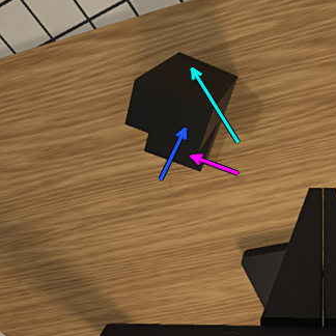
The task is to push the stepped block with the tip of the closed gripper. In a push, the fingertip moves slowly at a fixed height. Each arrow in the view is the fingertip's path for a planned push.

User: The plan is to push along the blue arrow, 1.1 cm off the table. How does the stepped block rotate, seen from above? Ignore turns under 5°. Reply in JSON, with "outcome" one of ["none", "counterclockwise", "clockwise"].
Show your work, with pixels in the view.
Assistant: The push goes from [161, 178] to [184, 129].
In the view, it goes mostly up.
The center of mass is at [187, 109]. Projected to the push's height, it's at [193, 103].
The push's line passes through the center of mass.
Pushing up, through the center of mass, slides it with almost no turn.
Answer: {"outcome": "none"}
